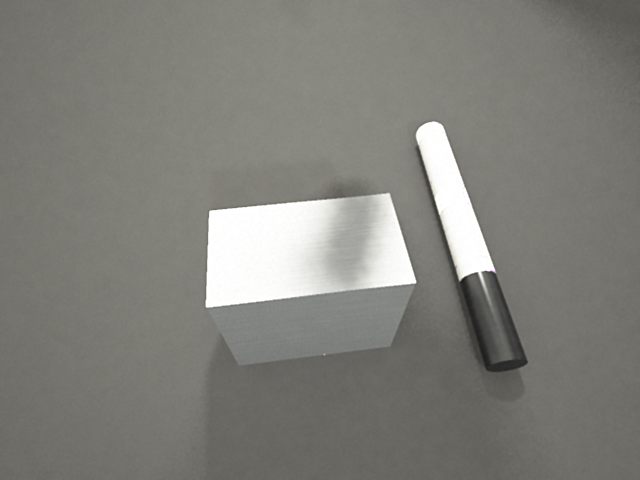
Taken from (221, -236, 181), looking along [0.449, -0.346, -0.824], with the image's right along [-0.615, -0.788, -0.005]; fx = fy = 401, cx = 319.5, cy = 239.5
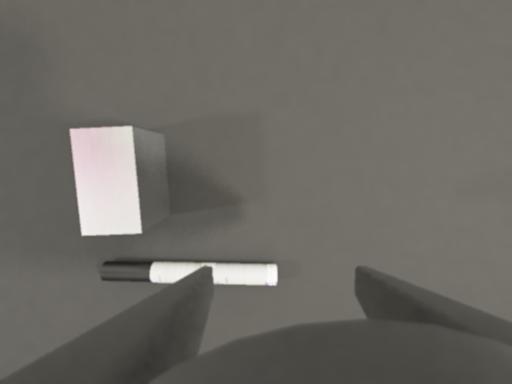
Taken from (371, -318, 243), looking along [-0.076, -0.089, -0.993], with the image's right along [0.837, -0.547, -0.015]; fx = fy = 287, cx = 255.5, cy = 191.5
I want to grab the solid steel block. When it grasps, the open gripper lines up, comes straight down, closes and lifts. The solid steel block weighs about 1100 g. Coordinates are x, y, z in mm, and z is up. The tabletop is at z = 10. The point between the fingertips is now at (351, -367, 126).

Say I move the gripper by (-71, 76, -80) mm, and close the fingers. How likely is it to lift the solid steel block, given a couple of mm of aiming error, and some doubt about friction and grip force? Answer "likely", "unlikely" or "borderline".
likely

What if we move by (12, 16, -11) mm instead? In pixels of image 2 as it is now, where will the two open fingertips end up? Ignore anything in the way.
(219, 229) and (350, 229)

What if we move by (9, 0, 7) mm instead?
(229, 275) and (379, 276)

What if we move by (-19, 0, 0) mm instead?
(176, 302) and (315, 303)

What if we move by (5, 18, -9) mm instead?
(204, 234) and (337, 234)
